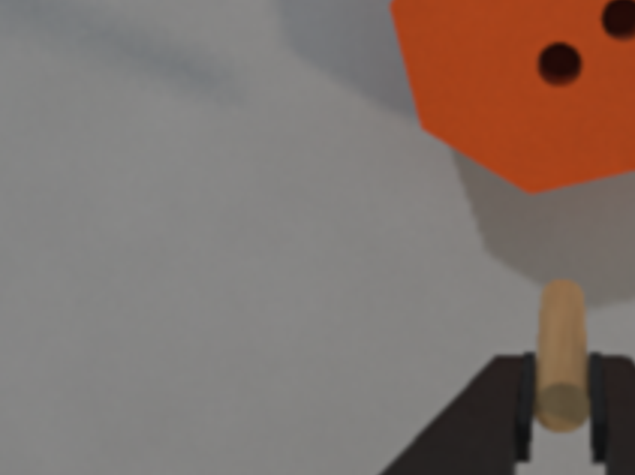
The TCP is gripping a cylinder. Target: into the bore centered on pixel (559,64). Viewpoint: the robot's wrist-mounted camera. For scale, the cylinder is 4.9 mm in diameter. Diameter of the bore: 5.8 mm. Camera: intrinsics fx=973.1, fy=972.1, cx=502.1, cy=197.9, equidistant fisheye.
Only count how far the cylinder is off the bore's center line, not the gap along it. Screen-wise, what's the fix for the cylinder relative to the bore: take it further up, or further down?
Take it further up on the screen.

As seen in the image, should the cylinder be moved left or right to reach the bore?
Left

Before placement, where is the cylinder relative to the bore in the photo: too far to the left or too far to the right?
It's too far to the right.

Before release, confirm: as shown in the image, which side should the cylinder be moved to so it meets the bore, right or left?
Left
